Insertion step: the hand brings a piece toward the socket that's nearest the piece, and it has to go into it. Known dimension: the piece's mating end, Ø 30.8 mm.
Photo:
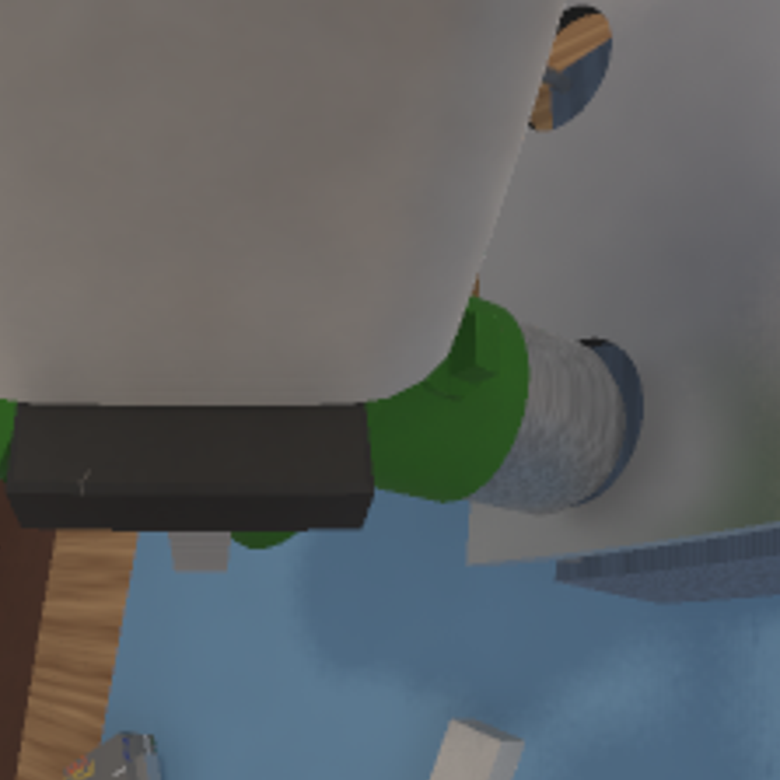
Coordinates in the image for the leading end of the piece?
(573, 434)

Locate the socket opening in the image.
(576, 421)

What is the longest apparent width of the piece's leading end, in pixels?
140 px

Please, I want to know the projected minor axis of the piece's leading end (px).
94 px

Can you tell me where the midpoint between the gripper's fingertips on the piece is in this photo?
(202, 351)

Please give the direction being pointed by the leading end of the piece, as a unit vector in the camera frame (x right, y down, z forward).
[0.91, 0.27, 0.32]

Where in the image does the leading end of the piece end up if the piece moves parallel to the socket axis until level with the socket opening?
(579, 436)

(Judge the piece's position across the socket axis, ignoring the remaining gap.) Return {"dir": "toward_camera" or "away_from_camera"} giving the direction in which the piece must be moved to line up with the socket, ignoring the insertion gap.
{"dir": "away_from_camera"}

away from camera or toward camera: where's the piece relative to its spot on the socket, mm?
toward camera, 2 mm
